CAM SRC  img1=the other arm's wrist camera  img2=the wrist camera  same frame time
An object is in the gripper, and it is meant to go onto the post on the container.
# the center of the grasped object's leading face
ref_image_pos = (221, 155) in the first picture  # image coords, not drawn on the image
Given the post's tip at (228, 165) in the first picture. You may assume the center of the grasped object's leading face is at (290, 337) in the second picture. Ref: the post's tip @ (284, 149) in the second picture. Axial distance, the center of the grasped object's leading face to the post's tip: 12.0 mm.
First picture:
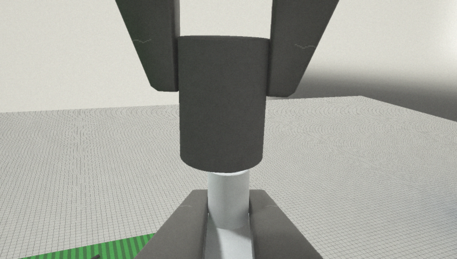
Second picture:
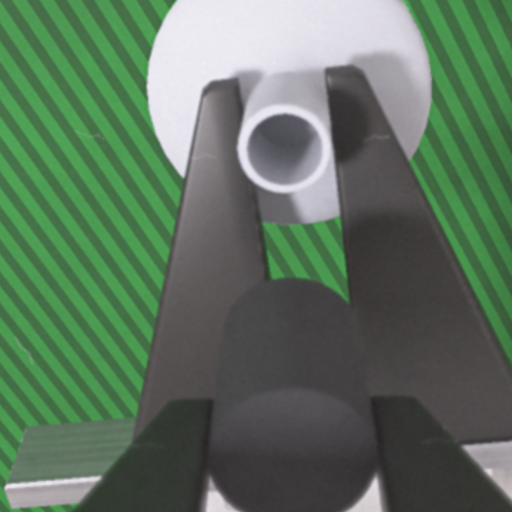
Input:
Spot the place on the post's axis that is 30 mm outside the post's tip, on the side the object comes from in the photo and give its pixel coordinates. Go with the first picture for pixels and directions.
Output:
(228, 63)

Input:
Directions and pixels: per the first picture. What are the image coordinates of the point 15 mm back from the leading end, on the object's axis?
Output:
(222, 89)

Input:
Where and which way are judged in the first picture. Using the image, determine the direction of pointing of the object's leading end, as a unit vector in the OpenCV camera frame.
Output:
[-0.03, 0.95, 0.31]

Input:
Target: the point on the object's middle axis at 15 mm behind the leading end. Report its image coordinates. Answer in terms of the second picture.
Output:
(292, 403)

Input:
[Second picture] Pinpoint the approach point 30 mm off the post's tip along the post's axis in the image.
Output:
(277, 243)

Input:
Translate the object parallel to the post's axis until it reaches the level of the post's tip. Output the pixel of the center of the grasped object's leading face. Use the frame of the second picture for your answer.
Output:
(292, 295)

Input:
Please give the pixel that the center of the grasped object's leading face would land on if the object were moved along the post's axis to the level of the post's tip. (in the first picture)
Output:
(221, 203)

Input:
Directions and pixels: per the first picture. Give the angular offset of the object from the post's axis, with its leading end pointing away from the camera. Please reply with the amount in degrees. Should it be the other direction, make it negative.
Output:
+1

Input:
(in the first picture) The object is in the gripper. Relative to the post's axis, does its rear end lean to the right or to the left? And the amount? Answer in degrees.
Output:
1° right

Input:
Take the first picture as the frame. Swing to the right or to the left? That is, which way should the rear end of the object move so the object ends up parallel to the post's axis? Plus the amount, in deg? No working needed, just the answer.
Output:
1° left

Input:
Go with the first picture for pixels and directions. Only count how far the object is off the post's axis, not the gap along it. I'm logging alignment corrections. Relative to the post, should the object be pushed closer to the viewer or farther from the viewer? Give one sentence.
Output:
It should be pushed farther from the viewer.

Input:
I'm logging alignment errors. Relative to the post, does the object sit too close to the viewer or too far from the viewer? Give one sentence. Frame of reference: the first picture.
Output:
It sits too close to the viewer.

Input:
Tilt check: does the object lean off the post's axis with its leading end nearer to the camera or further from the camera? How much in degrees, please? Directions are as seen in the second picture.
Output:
0°
